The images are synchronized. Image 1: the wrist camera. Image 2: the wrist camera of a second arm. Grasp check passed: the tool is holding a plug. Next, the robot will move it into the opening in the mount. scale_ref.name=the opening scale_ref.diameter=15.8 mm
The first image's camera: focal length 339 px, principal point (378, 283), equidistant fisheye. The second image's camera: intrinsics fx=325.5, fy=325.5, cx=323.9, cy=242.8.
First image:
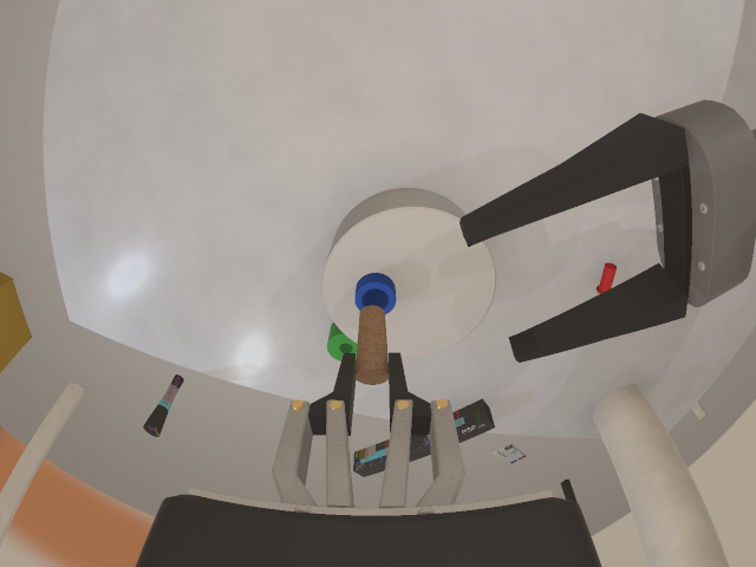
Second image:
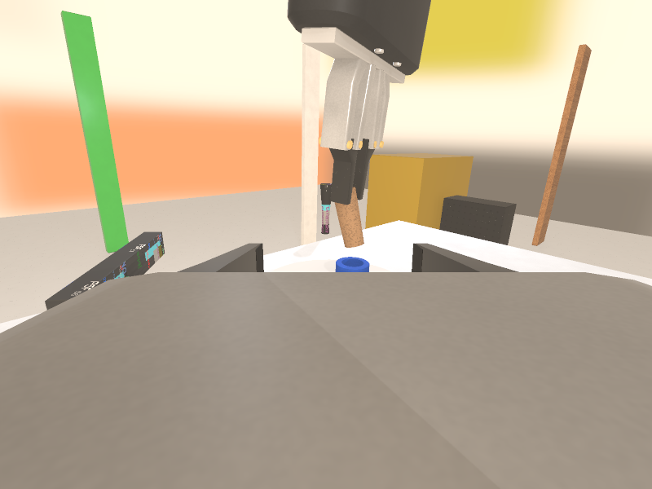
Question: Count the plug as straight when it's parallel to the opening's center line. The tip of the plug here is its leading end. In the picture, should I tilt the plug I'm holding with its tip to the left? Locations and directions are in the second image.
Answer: Yes
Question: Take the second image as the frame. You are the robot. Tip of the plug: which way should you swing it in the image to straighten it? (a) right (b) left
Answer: b
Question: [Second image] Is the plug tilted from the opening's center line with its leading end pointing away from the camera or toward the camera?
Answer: Toward
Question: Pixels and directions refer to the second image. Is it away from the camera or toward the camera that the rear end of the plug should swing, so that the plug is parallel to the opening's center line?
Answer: Toward
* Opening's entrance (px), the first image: (375, 300)
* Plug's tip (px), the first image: (372, 313)
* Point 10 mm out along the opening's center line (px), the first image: (375, 310)
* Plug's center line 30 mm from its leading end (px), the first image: (372, 360)
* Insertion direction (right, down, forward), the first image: [0.00, -0.51, 0.86]
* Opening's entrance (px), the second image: (352, 262)
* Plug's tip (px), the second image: (354, 244)
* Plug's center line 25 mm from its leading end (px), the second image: (347, 209)
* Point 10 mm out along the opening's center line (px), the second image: (353, 249)
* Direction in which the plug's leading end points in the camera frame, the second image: [0.20, 0.96, 0.19]
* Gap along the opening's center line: 12.8 mm
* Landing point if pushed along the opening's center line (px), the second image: (353, 261)
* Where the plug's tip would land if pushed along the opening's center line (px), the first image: (372, 300)
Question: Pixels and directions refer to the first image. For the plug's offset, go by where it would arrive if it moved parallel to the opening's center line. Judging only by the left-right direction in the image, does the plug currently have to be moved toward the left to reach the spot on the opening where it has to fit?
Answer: No
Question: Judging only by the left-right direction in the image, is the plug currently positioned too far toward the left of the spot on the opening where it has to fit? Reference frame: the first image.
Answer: Yes
